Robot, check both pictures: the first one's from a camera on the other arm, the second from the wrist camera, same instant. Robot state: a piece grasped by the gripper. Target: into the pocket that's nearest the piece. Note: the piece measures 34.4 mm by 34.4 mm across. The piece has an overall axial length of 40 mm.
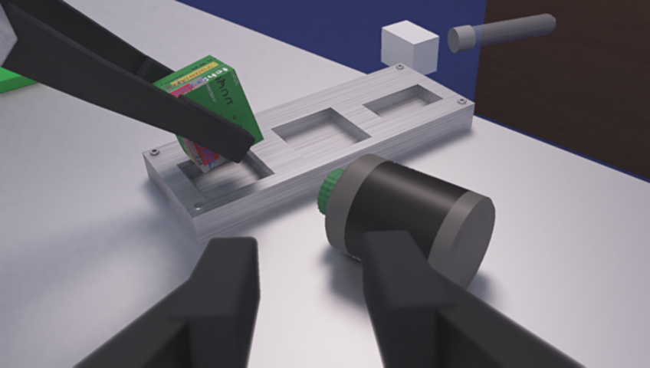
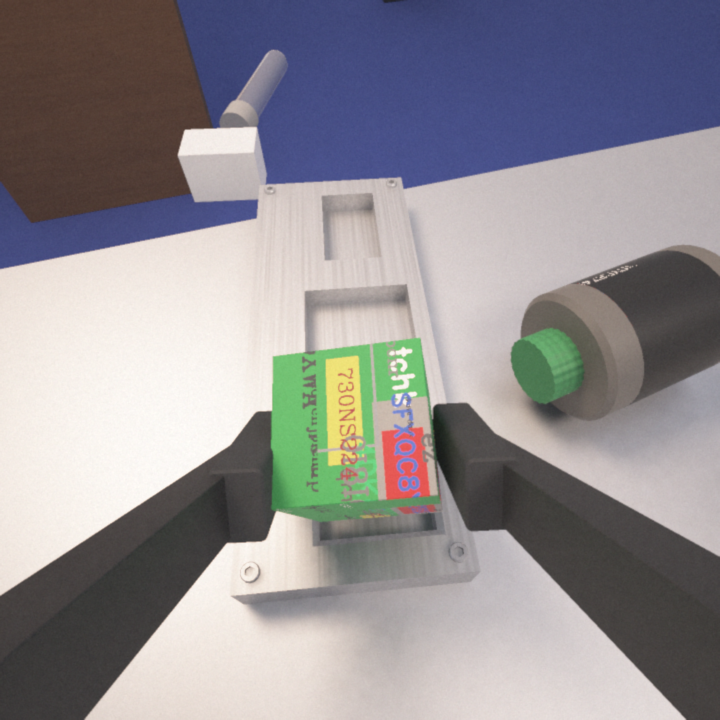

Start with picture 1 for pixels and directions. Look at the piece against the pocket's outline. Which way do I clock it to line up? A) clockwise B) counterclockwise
B
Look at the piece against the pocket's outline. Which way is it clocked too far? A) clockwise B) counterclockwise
A
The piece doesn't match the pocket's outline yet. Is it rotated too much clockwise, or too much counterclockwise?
It's rotated too much clockwise.
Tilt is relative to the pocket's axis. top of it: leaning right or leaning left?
left
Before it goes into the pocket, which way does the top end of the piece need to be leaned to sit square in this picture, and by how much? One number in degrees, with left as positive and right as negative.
-14°
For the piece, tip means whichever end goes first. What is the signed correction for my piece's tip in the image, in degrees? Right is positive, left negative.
-14°
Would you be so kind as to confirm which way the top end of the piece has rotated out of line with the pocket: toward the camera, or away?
Away
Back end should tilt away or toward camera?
toward
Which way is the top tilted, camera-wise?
Away from the camera.
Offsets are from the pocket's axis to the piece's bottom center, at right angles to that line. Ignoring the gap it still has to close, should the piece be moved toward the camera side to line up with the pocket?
No
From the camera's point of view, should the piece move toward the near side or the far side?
Toward the far side.
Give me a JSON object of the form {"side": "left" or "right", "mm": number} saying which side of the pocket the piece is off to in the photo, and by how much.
{"side": "right", "mm": 1}
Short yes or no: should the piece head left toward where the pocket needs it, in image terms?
Yes
